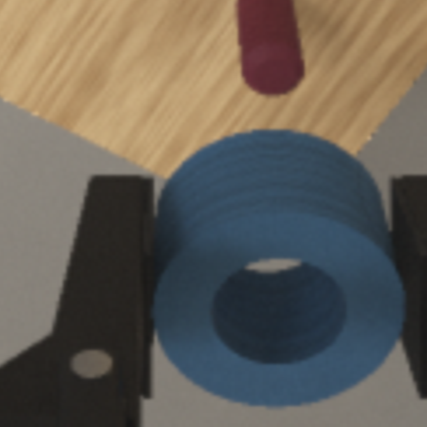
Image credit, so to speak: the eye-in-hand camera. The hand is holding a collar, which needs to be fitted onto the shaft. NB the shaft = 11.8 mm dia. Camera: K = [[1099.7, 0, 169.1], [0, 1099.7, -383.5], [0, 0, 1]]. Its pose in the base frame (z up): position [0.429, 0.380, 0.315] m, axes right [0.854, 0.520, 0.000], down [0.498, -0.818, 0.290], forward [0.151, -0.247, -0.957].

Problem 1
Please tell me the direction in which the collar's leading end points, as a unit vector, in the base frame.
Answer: [0.00, 0.00, -1.00]
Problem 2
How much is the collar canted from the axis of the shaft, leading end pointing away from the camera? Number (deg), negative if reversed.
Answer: 0
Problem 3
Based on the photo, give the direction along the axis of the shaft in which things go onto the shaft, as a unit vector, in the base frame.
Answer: [0.00, 0.00, -1.00]
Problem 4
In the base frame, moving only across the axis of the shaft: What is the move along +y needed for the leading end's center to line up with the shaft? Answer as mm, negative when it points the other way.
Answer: 4.0
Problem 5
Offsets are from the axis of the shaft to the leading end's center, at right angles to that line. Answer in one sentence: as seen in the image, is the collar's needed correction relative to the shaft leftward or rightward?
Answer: Its needed correction is rightward.
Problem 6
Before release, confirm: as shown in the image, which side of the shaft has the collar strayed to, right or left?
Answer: Left
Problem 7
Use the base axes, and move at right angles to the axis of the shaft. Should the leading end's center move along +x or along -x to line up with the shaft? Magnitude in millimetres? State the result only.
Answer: 1.5 mm +x
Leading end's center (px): (269,222)
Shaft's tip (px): (274,77)
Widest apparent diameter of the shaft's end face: 43 px
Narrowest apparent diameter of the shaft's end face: 35 px
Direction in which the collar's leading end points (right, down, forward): [0.00, -0.29, 0.96]
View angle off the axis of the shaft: 40°
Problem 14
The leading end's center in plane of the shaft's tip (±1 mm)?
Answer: No
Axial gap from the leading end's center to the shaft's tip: 30.0 mm
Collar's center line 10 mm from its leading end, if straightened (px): (275,276)
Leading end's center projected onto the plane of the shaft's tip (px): (255,89)
